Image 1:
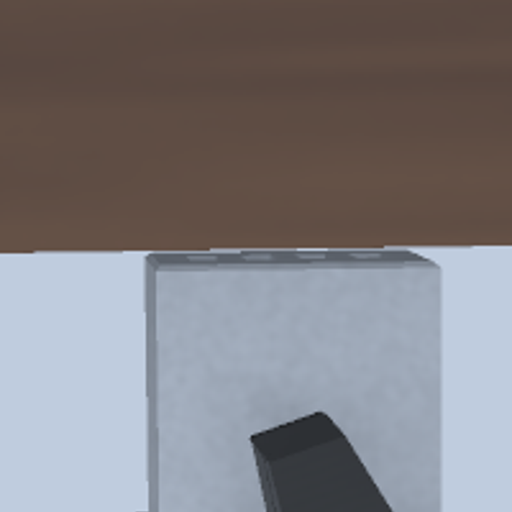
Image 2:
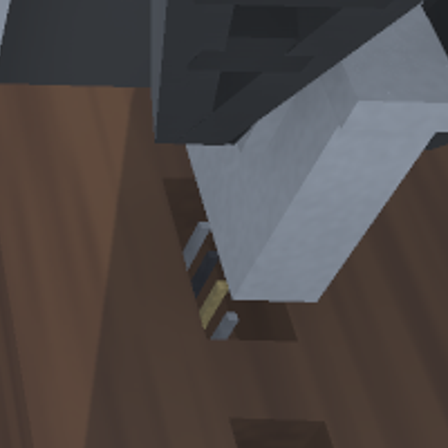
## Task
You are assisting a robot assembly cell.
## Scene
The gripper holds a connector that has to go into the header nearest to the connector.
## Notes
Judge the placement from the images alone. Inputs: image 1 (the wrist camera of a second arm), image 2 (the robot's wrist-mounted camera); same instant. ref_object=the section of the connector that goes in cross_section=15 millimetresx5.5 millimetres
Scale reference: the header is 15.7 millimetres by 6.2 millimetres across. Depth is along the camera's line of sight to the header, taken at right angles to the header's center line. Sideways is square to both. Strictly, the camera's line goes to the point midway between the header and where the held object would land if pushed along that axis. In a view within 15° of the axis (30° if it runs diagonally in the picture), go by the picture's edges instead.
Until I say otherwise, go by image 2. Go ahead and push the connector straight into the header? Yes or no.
Yes. It's lined up and straight, so push it straight in.
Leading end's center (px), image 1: [285, 256]
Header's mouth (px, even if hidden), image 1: [285, 195]
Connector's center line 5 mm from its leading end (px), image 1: [286, 345]
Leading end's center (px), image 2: [245, 221]
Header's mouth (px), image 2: [226, 255]
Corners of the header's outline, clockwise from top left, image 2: [161, 177], [244, 180], [298, 341], [206, 338]
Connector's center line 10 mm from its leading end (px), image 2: [310, 109]
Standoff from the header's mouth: 3.4 mm
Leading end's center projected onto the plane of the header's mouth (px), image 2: [226, 255]
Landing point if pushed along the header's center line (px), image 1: [285, 195]
